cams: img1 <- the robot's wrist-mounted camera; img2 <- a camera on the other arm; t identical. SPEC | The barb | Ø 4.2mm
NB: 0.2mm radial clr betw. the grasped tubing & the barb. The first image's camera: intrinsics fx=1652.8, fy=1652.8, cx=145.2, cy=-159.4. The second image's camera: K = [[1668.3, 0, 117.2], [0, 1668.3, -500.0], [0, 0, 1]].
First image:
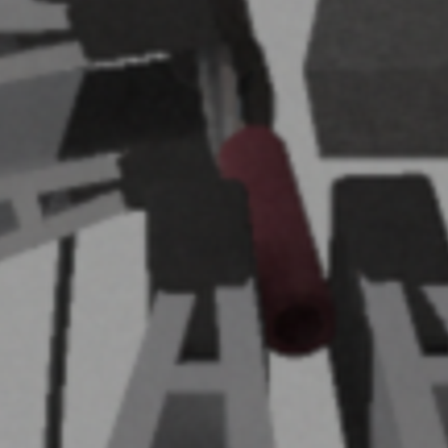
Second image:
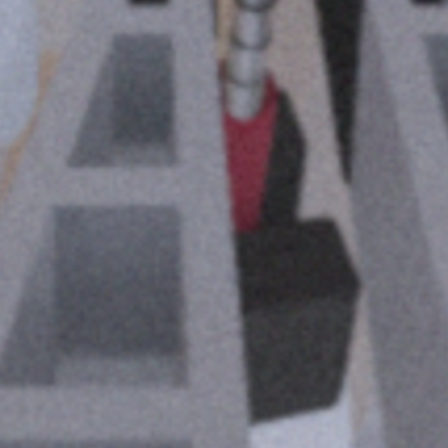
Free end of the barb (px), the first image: [231, 159]
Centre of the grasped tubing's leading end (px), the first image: [253, 154]
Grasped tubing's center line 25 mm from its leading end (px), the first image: [293, 306]
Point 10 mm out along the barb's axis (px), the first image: [240, 215]
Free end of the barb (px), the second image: [242, 104]
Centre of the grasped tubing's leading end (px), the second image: [241, 86]
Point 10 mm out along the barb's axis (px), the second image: [234, 166]
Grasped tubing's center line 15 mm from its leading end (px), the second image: [229, 172]
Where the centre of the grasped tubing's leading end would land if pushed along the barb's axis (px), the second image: [241, 84]
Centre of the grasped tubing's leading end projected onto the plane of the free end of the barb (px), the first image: [252, 153]
